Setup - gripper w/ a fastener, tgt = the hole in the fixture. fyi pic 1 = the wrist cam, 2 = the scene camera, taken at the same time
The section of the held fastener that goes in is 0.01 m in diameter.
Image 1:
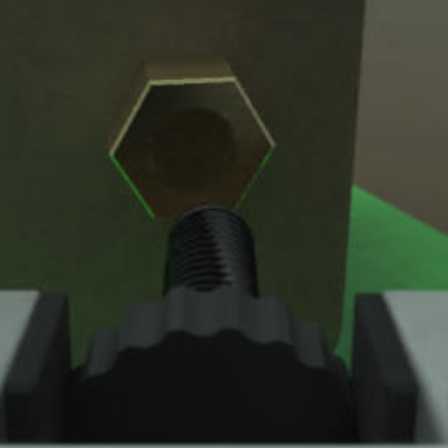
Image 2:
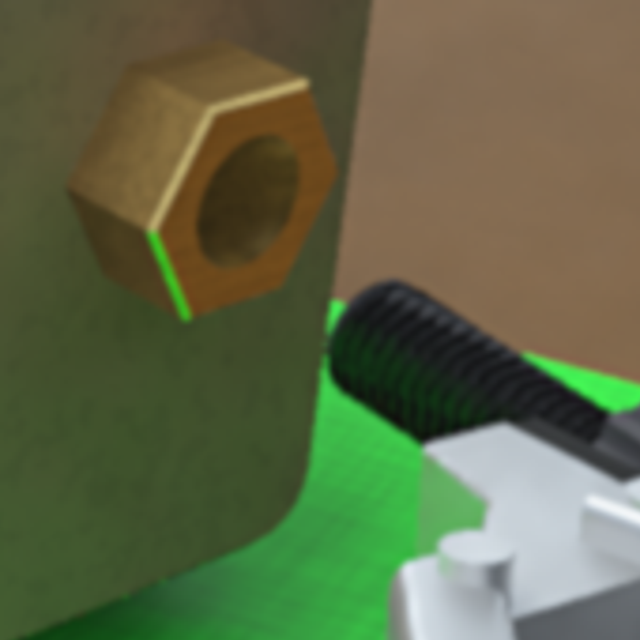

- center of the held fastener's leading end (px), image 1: (210, 242)

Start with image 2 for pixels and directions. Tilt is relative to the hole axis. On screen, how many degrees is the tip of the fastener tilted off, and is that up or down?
4°, up

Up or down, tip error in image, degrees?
Up 4°
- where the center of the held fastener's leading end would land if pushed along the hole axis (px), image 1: (194, 192)
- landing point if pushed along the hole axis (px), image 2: (242, 265)
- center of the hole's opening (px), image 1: (193, 151)

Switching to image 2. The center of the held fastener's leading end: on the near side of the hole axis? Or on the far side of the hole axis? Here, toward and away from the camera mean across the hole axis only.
far side
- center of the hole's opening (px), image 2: (248, 202)
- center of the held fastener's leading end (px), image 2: (373, 336)
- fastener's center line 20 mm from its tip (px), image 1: (210, 334)
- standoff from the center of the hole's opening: 14.1 mm

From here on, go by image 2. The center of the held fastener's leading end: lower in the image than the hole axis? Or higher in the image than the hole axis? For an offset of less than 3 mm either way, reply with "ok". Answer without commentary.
lower
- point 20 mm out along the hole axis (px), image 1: (217, 220)
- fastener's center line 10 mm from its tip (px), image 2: (458, 392)

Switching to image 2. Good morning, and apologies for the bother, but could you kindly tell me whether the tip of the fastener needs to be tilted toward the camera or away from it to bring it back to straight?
Toward

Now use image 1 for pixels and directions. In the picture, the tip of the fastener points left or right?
right

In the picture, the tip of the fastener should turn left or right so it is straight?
left
